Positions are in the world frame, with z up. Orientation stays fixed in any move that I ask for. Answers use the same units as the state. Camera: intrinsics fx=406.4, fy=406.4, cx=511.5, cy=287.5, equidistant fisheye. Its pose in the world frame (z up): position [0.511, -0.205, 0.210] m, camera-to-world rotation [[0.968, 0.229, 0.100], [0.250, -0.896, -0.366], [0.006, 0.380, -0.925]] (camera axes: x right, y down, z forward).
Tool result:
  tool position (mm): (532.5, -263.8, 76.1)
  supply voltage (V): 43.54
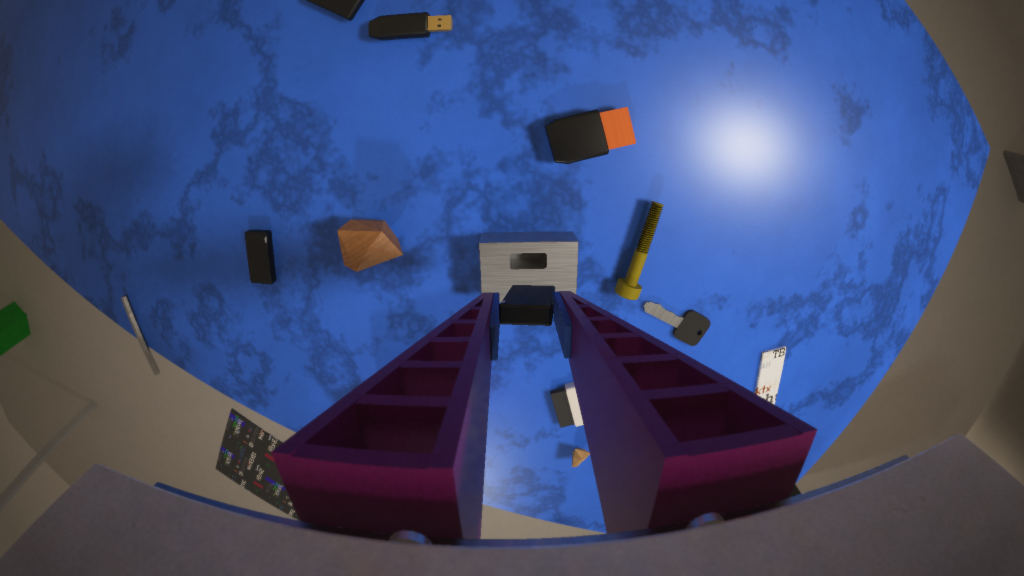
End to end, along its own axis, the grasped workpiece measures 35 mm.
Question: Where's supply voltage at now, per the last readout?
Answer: 43.54 V
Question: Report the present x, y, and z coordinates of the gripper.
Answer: (532.5, -263.8, 76.1)
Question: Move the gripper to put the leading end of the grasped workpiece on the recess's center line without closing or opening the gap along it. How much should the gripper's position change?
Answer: (-0.1, -0.9, 0.0)
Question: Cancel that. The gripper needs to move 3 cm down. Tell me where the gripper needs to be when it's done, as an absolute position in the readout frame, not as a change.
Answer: (532.5, -263.8, 46.1)
